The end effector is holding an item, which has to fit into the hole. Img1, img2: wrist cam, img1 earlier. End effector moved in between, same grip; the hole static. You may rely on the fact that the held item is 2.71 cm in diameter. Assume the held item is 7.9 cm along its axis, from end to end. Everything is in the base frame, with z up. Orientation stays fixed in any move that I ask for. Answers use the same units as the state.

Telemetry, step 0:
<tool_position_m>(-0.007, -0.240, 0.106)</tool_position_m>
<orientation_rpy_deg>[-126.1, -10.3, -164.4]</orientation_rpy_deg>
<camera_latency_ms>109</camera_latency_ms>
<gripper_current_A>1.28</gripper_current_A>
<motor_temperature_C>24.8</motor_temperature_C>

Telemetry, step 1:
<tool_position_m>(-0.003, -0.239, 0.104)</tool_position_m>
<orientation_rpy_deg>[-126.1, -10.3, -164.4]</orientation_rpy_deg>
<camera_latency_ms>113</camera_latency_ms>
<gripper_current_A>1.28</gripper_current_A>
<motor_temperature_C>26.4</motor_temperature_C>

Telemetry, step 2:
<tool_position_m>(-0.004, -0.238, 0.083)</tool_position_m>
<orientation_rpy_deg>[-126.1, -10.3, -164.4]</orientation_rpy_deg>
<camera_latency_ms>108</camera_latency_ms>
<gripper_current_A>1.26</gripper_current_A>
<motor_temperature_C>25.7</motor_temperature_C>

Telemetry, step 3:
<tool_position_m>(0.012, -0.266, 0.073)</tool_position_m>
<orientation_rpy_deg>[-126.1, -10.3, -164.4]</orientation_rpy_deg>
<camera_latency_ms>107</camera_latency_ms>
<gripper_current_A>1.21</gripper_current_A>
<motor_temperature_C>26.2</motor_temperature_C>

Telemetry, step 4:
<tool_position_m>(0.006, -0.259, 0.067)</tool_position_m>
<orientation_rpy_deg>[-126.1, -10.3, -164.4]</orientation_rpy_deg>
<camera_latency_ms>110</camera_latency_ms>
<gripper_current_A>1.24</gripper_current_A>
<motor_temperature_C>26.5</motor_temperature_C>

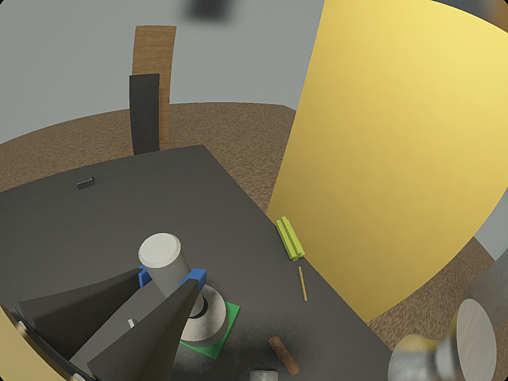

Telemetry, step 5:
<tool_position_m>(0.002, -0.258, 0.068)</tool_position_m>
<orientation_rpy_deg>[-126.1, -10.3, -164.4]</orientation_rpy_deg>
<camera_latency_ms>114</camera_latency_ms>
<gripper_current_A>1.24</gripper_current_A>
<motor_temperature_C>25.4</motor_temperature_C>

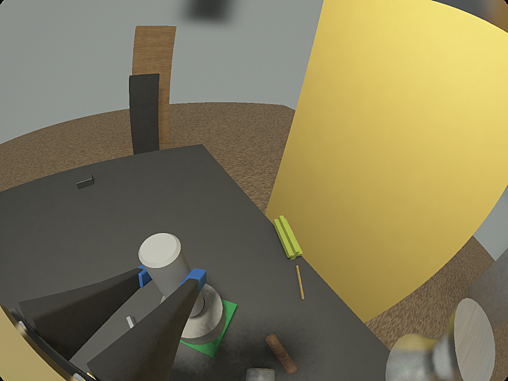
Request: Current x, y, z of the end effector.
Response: (0.002, -0.258, 0.068)
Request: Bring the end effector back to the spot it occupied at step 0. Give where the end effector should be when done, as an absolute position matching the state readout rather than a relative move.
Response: (-0.007, -0.240, 0.106)
